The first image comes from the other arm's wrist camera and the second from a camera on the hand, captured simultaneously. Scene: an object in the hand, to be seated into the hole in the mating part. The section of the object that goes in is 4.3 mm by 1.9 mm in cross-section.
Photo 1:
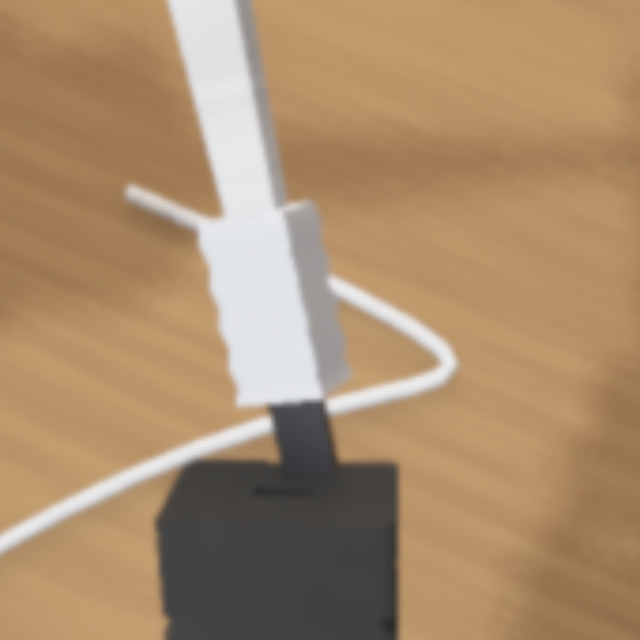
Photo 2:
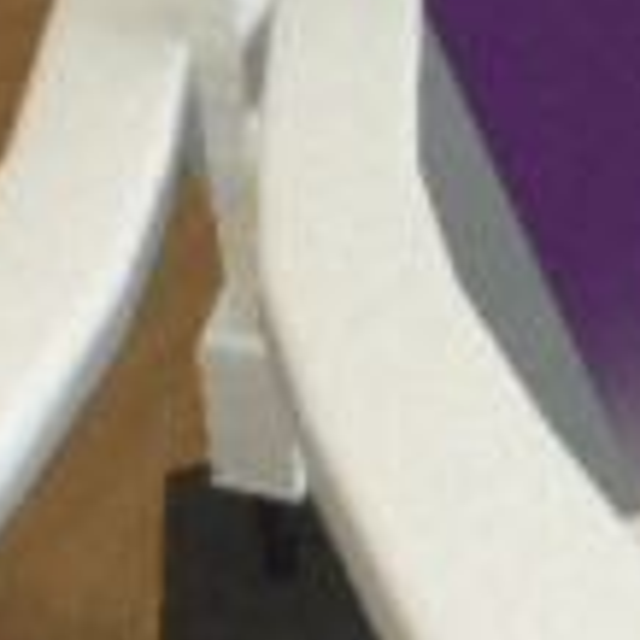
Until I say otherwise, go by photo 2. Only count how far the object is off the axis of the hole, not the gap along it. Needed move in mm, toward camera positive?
2.3 mm

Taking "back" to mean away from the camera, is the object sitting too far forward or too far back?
too far back

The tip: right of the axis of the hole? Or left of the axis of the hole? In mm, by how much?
right, 0.1 mm

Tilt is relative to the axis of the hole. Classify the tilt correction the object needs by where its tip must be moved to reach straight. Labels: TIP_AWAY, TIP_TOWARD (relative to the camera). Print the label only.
TIP_TOWARD

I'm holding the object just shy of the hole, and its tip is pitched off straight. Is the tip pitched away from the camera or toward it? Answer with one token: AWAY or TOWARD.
AWAY

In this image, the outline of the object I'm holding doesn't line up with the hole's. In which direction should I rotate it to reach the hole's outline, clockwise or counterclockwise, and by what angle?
Counterclockwise, 20°.

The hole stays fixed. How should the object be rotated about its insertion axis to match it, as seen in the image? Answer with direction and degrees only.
counterclockwise 20 degrees

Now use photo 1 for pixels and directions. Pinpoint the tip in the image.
[314, 472]

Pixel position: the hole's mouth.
[283, 490]

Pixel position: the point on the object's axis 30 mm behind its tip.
[218, 35]

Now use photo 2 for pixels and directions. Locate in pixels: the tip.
[278, 509]

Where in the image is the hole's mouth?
[278, 554]

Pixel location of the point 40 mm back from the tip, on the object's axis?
[233, 24]

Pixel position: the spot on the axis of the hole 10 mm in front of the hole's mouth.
[274, 428]

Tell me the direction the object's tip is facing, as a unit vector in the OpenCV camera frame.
[0.01, 0.80, 0.60]

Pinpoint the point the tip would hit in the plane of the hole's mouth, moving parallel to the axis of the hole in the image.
[279, 527]

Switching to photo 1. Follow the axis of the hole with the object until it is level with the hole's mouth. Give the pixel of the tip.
[314, 491]

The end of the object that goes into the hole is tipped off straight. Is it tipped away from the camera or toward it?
toward

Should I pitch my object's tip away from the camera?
Yes.
